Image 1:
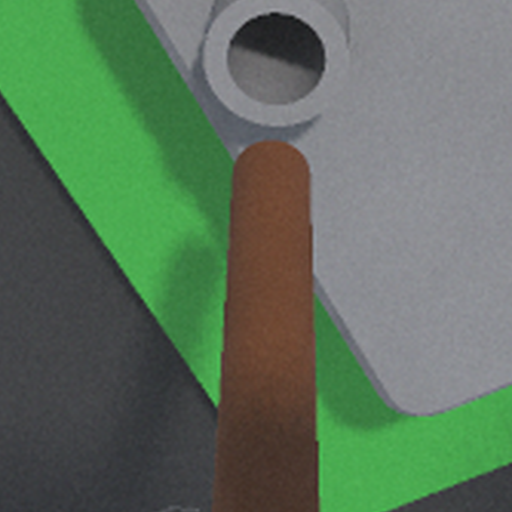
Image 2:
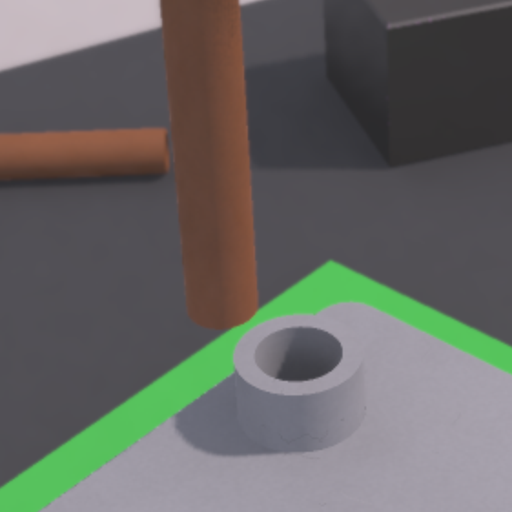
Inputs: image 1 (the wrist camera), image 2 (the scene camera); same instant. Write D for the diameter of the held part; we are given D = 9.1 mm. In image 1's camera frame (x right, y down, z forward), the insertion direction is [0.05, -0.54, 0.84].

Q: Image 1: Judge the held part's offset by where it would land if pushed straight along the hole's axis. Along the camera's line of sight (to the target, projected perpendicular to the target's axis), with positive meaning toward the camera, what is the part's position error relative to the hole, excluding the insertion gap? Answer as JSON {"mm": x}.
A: {"mm": -10}
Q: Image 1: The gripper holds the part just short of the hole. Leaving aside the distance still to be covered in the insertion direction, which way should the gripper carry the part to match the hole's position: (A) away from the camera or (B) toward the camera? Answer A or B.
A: B
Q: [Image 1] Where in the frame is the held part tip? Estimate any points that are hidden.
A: [271, 175]
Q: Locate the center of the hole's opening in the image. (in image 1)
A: [276, 59]
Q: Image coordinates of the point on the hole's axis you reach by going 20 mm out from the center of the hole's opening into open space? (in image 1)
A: [268, 136]
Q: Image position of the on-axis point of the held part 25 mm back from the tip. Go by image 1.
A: [269, 291]
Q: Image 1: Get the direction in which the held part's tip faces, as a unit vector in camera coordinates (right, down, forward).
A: [0.01, -0.55, 0.84]
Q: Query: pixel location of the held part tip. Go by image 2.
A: [222, 306]
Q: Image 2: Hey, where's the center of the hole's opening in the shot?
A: [298, 353]
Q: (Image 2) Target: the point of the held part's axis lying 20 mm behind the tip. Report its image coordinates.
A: [212, 178]
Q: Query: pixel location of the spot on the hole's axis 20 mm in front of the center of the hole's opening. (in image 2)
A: [291, 229]
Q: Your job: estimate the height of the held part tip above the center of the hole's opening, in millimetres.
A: 10 mm
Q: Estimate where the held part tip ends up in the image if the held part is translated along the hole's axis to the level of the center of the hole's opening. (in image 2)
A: [227, 371]
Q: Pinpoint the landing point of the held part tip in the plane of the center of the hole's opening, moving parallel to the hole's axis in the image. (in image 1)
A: [275, 134]
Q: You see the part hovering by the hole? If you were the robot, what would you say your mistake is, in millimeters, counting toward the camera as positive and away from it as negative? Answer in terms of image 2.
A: +2 mm
